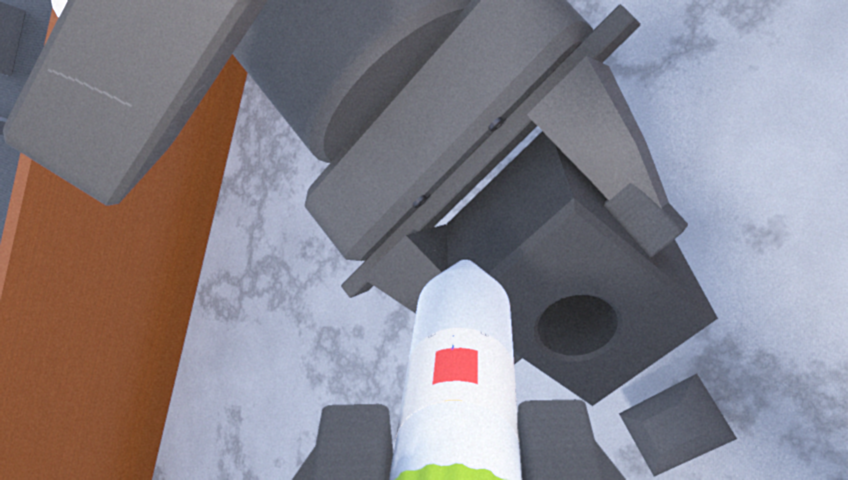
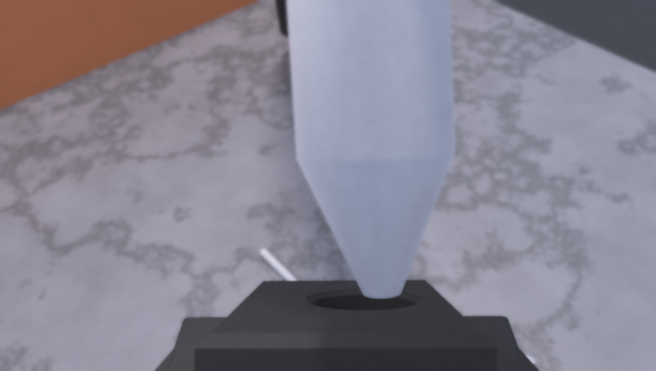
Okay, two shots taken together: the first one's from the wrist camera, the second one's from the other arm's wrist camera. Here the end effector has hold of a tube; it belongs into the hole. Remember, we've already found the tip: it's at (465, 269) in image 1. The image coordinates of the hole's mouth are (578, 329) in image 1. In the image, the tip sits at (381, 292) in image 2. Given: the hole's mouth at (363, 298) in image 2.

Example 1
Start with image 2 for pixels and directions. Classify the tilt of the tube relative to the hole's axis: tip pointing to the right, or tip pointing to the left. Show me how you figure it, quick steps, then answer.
Tip at (381, 292)
30 mm back along its center line: (370, 69)
If it were straight, that would be at (378, 74)
The difference has a component of 8.5 px to the left
At about 7.44 px/mm, that's 8.5 / 7.44 = 1.1 mm
Its tail end leans asin(1.1 / 30) = 2° that way, so its tip points to the right
=> right
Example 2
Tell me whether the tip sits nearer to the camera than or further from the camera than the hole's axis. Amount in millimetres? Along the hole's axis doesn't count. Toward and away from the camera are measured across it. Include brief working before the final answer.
Image 2: tip at (381, 292), hole at (363, 298)
Image 1: tip at (465, 269), hole at (578, 329)
Let g be the gap along the axis, d the offset away from image 2's camera, and s the offset to the right in image 2
s ≈ 3.2 mm
In image 2 it looks 0.8 mm out along the axis: 0.98 g + 0.18 d = 0.8
In image 1 it looks -20.8 mm out along the axis: 0.67 g + 0.65 d + 0.35 s = -20.8
Solving: g = 8.6 mm, d = -42.6 mm
=> 42.6 mm nearer
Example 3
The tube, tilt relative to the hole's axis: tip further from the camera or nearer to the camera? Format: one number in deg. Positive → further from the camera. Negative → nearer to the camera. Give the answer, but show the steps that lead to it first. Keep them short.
If it were straight, the tube would be seen about 80° from end-on
It's seen about 73° from end-on
Its tail end leans 80 - 73 = 7° nearer to the camera, so its tip points further from the camera
=> 7
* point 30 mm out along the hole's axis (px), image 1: (600, 409)
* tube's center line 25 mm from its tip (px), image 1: (462, 324)
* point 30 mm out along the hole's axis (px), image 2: (361, 160)
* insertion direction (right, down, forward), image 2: [0.01, 1.00, -0.04]
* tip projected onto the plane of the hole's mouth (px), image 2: (382, 356)
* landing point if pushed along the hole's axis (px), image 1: (464, 249)
